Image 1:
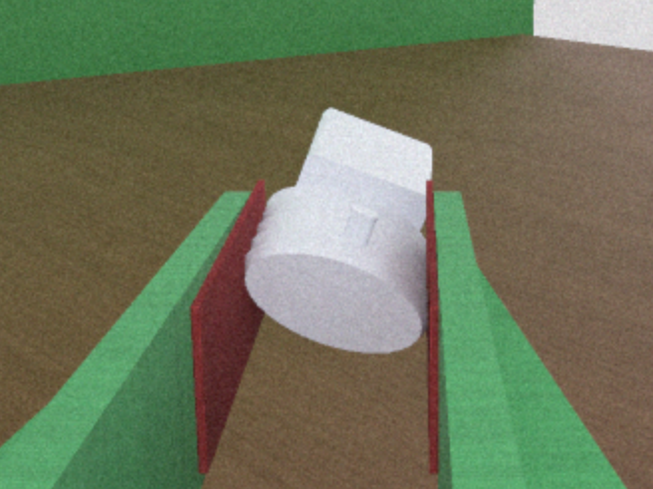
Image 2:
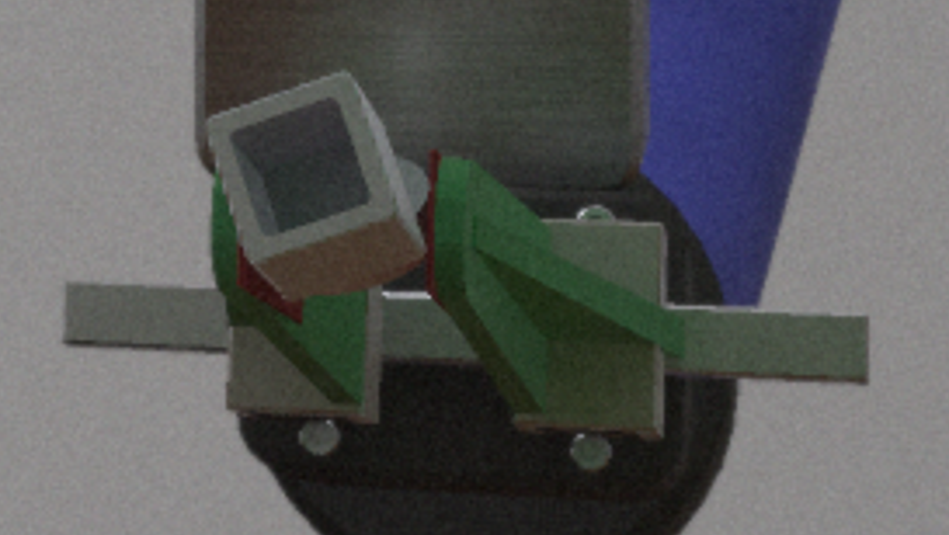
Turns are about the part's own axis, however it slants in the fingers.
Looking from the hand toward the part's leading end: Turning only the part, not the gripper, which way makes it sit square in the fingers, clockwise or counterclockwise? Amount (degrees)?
Counterclockwise, 21 degrees
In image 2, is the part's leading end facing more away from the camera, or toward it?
Toward
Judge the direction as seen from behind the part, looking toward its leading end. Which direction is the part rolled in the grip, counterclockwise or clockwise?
Clockwise
